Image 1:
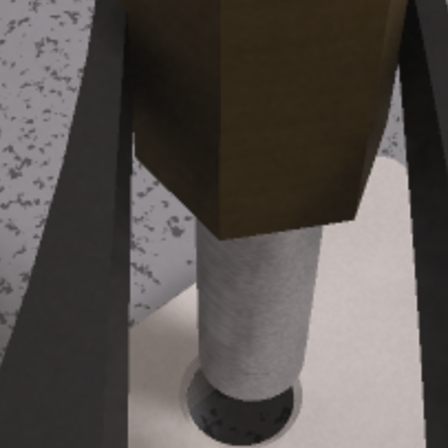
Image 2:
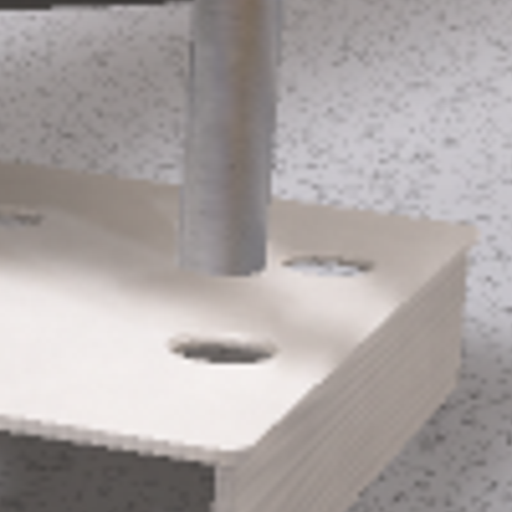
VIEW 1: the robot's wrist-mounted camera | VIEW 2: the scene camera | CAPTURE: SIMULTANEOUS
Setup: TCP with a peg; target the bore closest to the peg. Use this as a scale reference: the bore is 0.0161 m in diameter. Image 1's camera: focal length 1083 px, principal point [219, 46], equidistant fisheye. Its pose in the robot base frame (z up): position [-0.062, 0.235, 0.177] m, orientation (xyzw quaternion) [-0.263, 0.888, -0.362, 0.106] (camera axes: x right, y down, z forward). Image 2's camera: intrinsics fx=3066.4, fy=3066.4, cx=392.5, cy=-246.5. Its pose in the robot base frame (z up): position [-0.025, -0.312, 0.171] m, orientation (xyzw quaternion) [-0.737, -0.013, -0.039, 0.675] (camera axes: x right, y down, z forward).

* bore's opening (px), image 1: [240, 394]
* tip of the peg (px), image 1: [251, 353]
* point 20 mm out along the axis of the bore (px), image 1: [243, 328]
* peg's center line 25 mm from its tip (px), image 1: [257, 254]
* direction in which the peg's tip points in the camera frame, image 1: [0.00, 0.70, 0.72]
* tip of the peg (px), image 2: [220, 264]
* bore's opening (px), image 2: [222, 347]
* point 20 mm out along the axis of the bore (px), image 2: [231, 225]
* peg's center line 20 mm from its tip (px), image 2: [229, 142]
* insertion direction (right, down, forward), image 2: [-0.08, 0.99, 0.09]
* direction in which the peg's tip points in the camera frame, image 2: [-0.08, 0.99, 0.09]
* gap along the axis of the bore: 13.7 mm
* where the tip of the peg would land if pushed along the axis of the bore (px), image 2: [214, 347]
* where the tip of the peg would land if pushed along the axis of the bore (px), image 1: [249, 396]
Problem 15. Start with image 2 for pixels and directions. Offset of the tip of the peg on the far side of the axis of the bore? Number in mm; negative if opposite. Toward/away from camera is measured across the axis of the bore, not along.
-0.4
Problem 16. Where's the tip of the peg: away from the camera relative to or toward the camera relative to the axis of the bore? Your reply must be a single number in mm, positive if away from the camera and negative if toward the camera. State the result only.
-0.4
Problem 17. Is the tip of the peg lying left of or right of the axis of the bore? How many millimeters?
1.2 mm left
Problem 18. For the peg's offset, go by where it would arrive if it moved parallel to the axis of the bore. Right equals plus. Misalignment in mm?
-1.2 mm
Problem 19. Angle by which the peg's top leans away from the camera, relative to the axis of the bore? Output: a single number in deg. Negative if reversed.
0.0
